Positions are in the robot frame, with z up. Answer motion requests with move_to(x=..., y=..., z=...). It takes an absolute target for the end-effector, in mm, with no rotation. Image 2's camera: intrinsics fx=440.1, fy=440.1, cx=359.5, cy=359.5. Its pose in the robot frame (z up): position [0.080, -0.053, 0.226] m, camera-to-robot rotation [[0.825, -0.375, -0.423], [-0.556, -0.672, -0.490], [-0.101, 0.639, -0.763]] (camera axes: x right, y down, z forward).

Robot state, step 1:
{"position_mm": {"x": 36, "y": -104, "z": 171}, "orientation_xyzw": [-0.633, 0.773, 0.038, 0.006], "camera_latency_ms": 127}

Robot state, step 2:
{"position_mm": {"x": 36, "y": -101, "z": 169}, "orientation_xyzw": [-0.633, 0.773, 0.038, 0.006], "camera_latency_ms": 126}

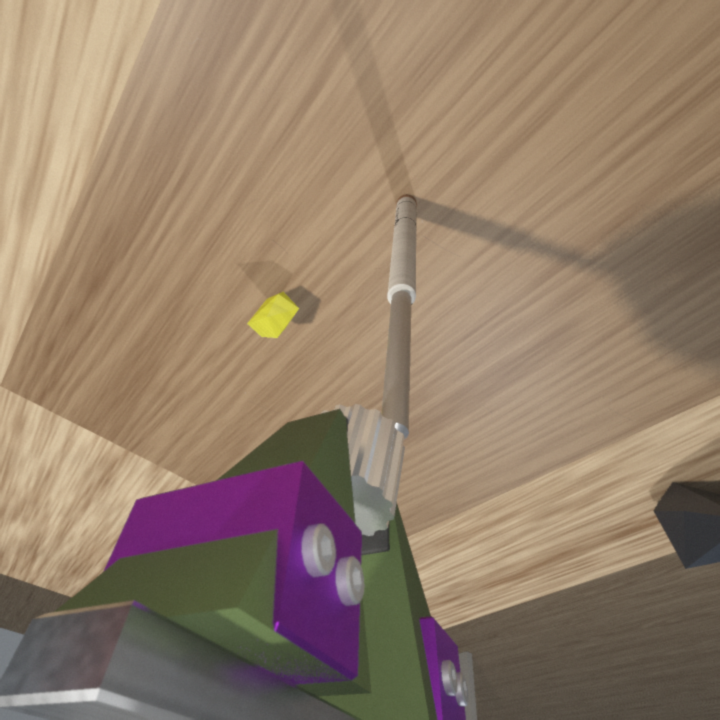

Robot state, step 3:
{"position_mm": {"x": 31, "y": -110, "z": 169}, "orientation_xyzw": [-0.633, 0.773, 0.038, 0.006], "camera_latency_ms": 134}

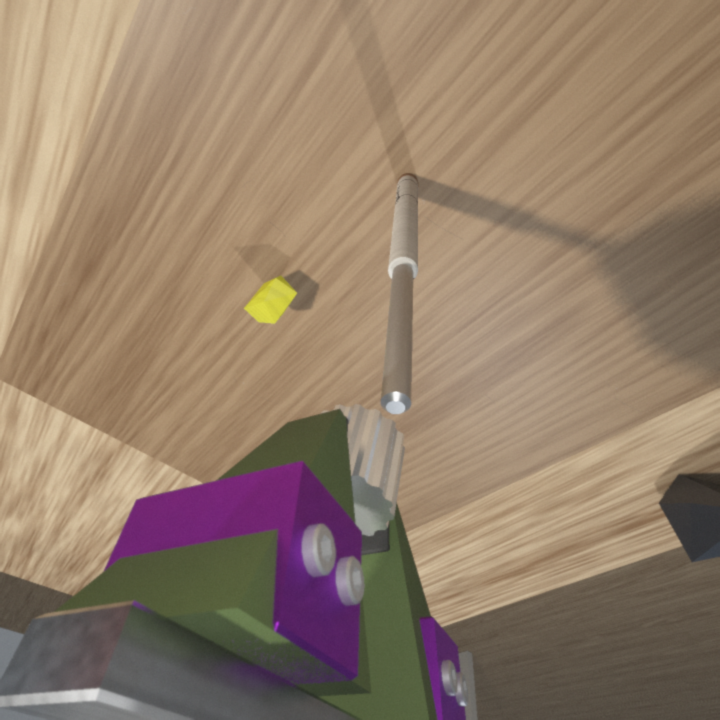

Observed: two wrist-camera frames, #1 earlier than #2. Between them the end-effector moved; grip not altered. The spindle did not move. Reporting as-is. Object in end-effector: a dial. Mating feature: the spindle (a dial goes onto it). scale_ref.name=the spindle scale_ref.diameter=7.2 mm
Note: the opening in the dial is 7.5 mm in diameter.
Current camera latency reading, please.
134 ms
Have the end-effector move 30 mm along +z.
move_to(x=31, y=-110, z=199)
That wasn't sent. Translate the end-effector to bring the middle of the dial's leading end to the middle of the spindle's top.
move_to(x=38, y=-113, z=160)
